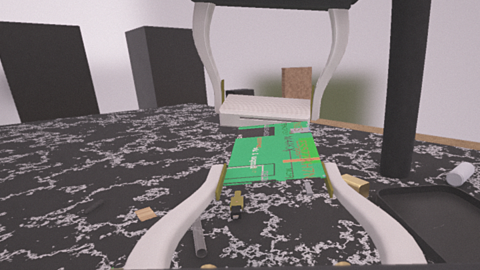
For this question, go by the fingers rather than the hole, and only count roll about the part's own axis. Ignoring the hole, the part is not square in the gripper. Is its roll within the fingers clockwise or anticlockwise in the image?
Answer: Anticlockwise
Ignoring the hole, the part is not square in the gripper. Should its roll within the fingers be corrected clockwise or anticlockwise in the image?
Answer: Clockwise
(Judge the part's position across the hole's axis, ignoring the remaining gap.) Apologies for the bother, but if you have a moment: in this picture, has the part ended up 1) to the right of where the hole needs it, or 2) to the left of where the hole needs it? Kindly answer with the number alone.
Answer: 1
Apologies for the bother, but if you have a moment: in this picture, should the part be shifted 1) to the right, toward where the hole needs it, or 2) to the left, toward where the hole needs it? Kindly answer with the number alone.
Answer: 2
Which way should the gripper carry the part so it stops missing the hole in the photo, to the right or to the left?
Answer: It should carry it to the left.
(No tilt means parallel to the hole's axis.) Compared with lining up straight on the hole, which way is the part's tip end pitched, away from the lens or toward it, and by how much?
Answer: Away from the lens, 8°
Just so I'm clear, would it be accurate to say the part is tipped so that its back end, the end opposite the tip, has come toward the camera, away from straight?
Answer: Yes
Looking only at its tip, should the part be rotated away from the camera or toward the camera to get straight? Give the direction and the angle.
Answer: Toward the camera, 8°
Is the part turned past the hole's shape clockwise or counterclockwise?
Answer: counterclockwise
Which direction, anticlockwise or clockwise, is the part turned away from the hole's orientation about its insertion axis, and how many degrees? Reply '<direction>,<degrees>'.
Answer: anticlockwise,7
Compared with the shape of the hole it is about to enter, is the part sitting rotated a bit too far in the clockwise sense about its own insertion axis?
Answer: No
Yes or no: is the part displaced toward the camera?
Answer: Yes
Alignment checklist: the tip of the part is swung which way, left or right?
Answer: left
